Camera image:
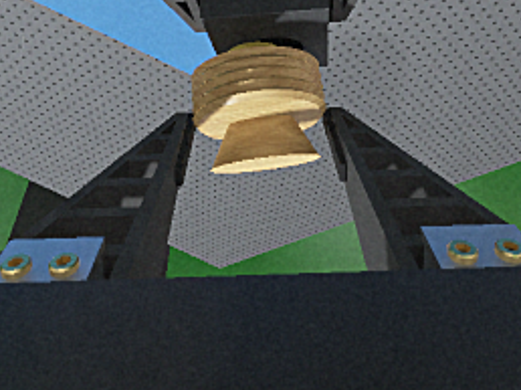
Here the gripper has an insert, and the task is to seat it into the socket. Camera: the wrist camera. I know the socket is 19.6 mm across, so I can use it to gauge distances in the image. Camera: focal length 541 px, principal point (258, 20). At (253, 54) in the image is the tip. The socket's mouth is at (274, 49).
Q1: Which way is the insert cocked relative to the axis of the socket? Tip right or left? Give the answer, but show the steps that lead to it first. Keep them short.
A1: Tip at (253, 54)
30 mm back along its center line: (262, 140)
If it were straight, that would be at (255, 142)
The difference has a component of 7.4 px right
At about 3.2 px/mm, that's 7.4 / 3.2 = 2.3 mm
Its rear end leans asin(2.3 / 30) = 4° that way, so its tip points left
So: Left

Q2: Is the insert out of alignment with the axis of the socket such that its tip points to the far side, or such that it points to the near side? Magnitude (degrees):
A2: Far side, 3 deg

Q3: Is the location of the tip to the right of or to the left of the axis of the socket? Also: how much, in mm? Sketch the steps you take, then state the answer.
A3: Tip at (253, 54), socket at (274, 49)
Gap along the axis ≈ 1.4 mm
Pushed straight in, it lands at (253, 50)
Its miss has a component of 21.7 px left
Scale that way ≈ 2.95 px/mm
Offset = 21.7 / 2.95 = 7.4 mm
So: Left, 7.4 mm
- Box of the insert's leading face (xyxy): [226, 41, 279, 66]
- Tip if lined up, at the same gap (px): (274, 53)
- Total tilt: 5 deg
